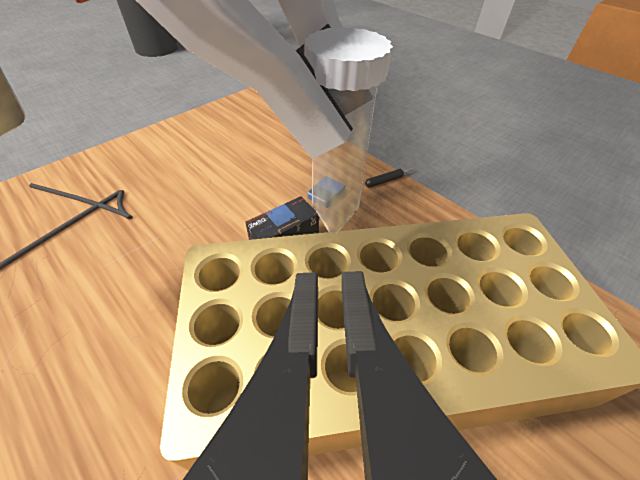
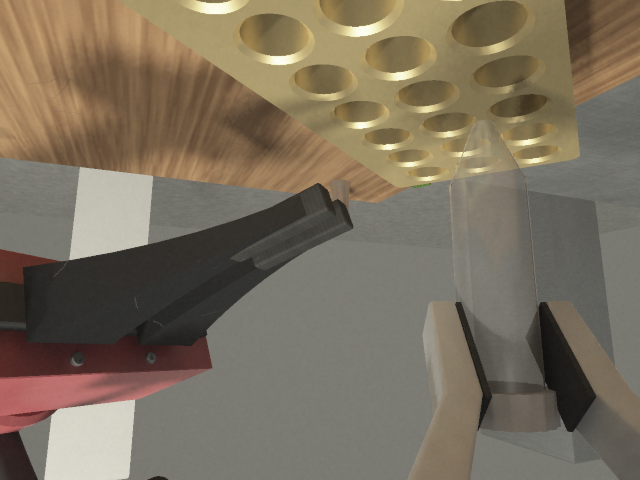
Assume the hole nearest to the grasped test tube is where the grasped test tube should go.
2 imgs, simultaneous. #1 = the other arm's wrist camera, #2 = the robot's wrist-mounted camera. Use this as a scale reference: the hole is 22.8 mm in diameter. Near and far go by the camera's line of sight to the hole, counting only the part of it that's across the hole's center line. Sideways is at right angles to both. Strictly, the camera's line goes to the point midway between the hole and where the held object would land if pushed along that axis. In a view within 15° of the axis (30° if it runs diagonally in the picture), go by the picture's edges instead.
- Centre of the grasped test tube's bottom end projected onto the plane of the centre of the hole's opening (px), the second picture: x=476, y=36
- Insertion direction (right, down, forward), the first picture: [-0.02, 0.65, 0.76]
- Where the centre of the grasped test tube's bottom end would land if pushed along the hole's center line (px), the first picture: x=330, y=265
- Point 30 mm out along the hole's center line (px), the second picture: x=496, y=118
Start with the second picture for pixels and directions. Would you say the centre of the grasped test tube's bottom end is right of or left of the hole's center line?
Left
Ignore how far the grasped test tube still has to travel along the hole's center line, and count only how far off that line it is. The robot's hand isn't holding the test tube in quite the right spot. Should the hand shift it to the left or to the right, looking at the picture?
It should shift it to the right.
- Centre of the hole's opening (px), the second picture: x=489, y=30
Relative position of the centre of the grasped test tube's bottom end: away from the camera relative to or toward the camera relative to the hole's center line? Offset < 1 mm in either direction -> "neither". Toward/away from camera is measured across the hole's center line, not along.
Away
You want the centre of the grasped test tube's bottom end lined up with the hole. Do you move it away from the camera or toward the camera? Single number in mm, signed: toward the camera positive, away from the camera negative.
1.7
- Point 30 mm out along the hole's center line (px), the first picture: x=330, y=224
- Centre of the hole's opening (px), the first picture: x=327, y=260
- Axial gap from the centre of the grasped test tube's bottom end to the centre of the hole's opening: 30.3 mm
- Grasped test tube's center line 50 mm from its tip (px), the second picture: x=494, y=284
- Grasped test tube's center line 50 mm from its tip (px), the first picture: x=340, y=144
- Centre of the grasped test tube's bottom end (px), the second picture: x=482, y=123
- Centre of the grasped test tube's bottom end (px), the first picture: x=333, y=229
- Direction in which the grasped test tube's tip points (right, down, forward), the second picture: [0.00, -0.98, 0.19]
